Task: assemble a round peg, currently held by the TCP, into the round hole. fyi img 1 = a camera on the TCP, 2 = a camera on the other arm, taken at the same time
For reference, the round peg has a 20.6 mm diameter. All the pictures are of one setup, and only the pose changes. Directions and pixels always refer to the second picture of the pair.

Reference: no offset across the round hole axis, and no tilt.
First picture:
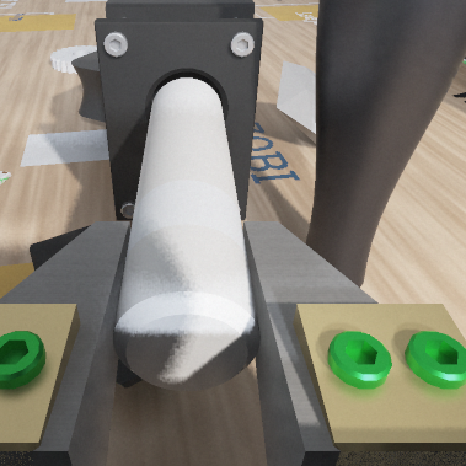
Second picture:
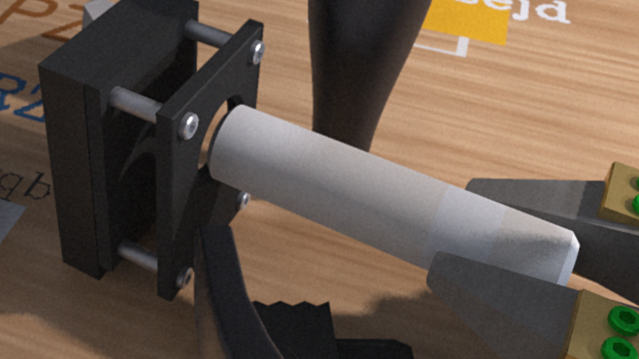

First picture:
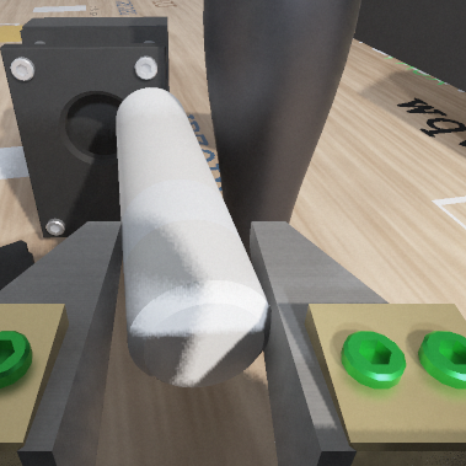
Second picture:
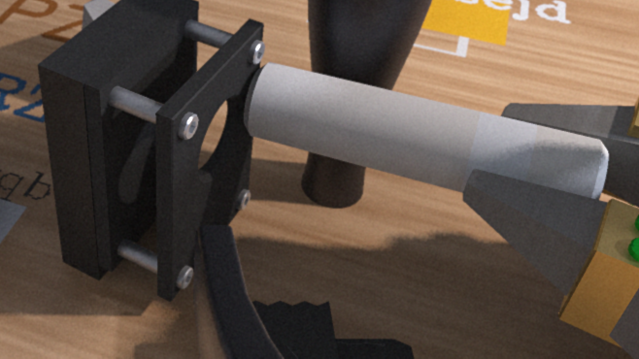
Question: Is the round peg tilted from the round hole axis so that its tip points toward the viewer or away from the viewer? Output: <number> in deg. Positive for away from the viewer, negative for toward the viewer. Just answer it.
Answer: -4

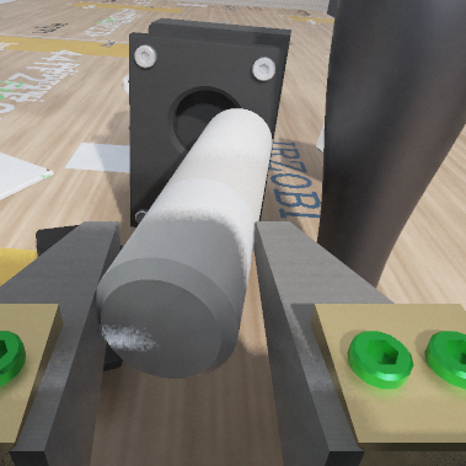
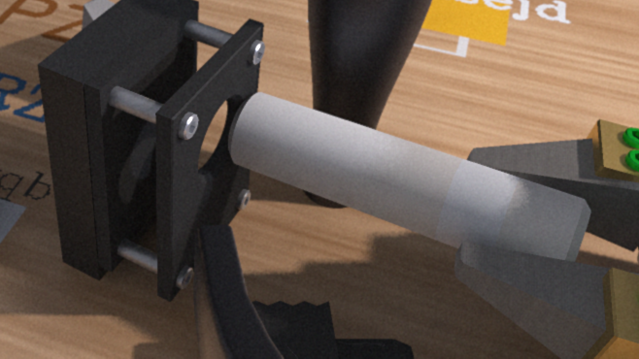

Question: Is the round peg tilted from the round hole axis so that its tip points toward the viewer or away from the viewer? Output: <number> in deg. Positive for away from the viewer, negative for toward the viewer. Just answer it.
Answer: 3

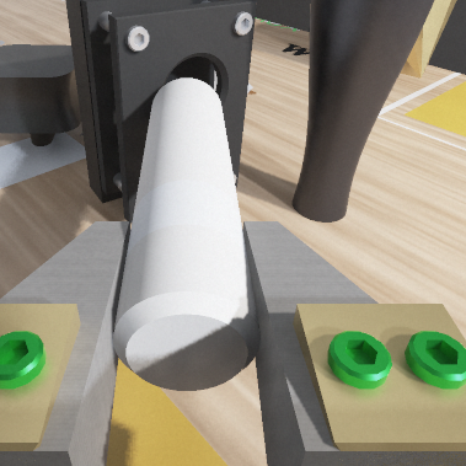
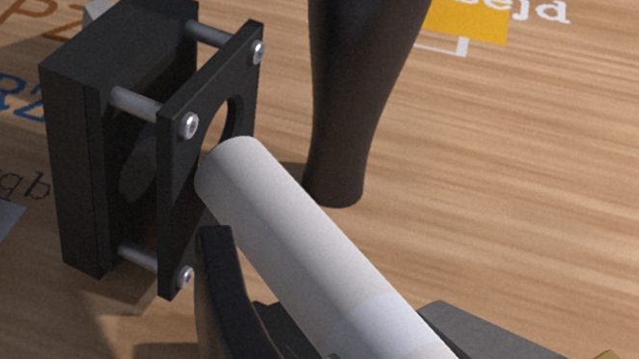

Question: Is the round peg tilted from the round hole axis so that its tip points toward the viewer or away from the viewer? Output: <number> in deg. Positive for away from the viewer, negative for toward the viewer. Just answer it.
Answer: 24

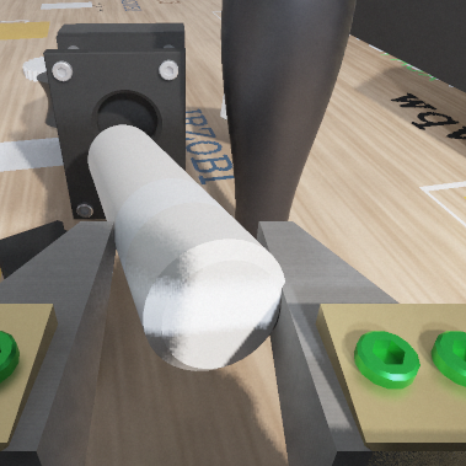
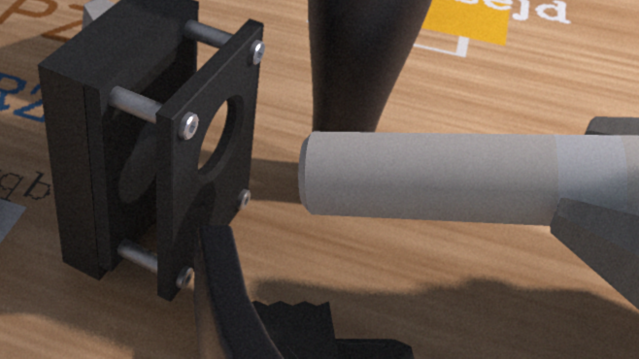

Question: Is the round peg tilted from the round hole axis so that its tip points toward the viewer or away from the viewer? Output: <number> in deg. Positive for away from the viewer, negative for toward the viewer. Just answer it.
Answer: -1

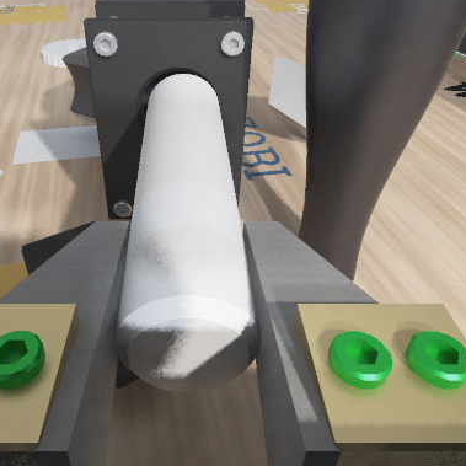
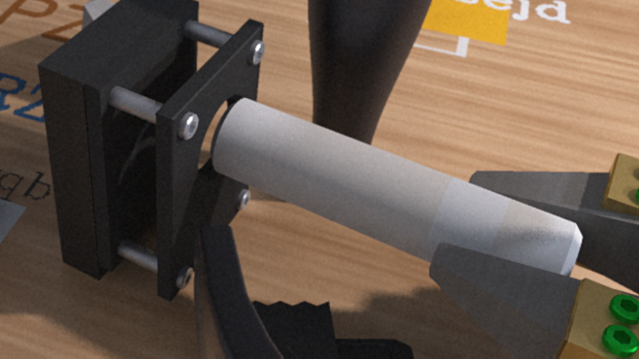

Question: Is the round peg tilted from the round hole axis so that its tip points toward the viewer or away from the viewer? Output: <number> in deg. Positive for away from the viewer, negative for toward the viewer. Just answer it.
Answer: 0
